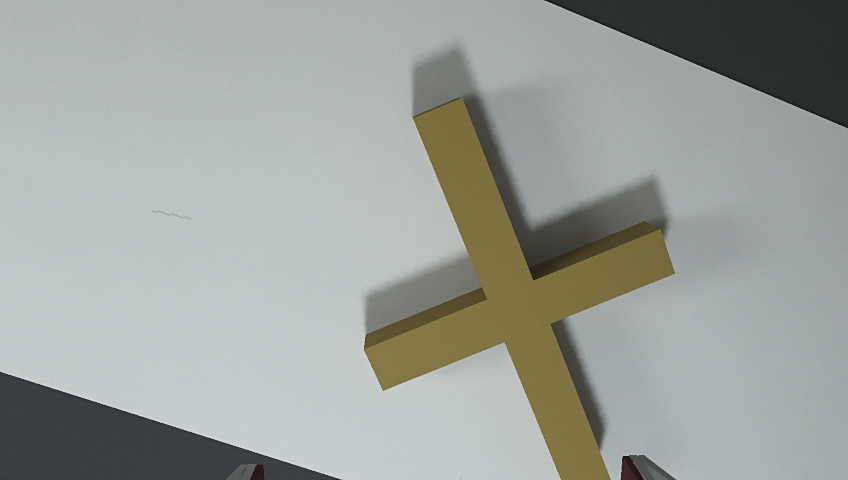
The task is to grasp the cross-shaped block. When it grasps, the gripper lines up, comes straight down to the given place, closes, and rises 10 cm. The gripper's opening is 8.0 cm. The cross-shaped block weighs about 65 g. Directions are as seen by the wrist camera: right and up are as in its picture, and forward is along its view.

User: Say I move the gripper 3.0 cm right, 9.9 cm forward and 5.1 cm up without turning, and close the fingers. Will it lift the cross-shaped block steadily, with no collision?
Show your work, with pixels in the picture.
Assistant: Open fingertips: (411, 243) and (622, 241)
Their height above the table: 0.6 cm
Way in: a finger hits the cross-shaped block at (631, 240).
Answer: No
